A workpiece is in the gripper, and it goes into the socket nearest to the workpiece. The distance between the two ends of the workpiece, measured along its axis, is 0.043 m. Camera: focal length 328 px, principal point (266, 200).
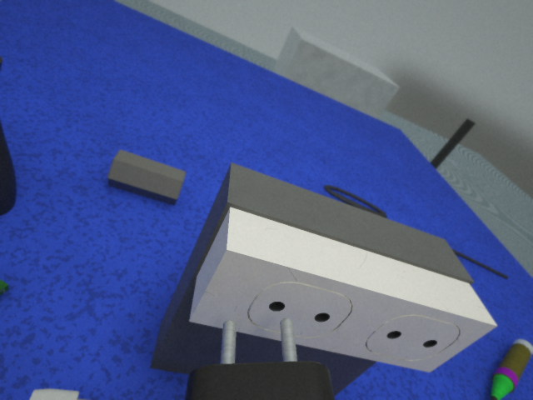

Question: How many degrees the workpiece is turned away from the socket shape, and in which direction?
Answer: 24° counterclockwise
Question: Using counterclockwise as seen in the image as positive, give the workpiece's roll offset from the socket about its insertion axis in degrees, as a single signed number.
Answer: 24
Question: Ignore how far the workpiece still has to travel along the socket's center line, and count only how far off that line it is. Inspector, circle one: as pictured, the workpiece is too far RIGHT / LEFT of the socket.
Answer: Left
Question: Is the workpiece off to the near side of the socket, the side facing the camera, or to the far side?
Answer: near
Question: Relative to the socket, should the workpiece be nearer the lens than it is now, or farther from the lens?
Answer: Farther
